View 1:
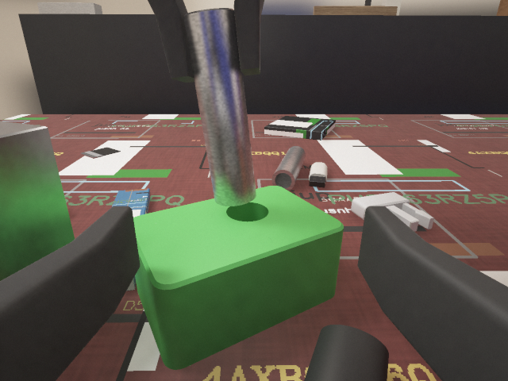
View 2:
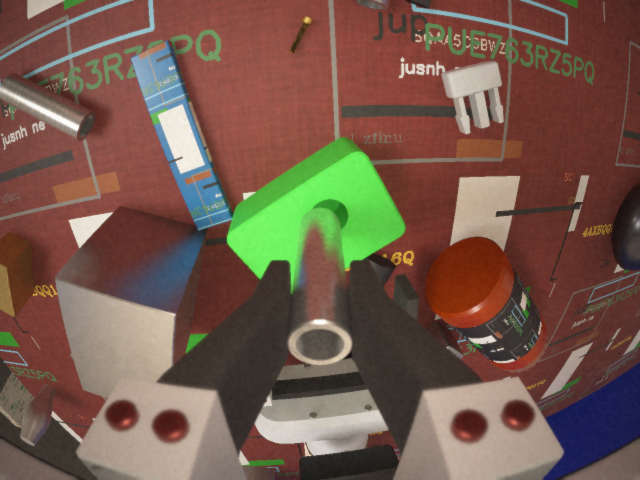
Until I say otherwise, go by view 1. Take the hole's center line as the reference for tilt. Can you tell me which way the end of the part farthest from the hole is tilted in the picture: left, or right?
Left
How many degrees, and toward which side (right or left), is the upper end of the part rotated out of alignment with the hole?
7° to the left
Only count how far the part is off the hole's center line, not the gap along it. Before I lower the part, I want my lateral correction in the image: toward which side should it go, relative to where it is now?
The right.
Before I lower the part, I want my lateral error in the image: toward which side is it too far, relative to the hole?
The left.
